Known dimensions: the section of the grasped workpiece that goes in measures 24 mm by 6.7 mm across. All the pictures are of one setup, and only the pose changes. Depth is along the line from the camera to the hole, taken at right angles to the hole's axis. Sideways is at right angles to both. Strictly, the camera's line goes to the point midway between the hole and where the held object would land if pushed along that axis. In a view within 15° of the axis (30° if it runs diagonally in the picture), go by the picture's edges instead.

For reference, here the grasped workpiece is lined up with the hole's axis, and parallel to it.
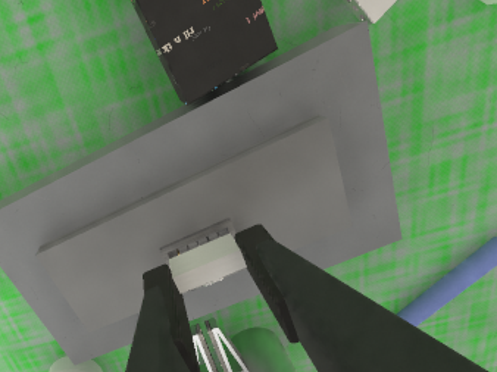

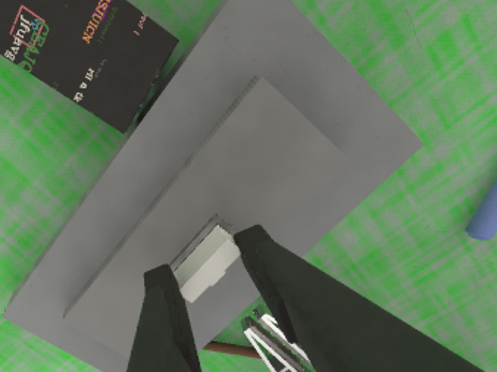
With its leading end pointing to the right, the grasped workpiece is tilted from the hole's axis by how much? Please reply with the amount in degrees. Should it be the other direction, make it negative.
0

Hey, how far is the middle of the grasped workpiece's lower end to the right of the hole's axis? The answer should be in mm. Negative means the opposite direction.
0

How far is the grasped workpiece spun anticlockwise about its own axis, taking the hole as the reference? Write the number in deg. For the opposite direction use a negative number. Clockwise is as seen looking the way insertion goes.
0

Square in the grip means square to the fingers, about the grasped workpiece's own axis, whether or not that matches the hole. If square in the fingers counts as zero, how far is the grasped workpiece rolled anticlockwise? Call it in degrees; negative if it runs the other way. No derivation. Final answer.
+27
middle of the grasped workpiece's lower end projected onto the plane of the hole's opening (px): [201, 253]

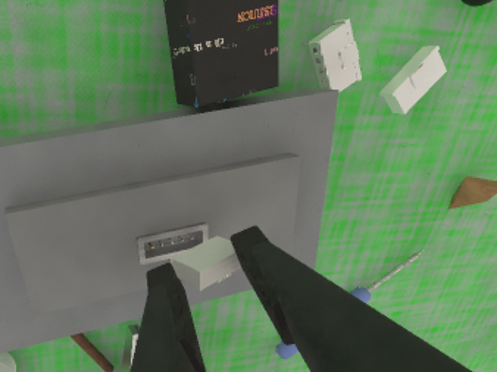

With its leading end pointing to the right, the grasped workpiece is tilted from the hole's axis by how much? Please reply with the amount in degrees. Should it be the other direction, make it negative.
-19

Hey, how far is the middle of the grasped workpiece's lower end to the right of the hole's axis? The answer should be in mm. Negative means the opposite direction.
+3

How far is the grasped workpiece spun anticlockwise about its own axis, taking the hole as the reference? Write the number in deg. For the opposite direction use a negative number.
-2

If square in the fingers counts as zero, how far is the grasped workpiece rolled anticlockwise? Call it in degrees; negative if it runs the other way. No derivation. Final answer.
-26
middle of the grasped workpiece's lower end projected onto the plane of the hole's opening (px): [182, 241]
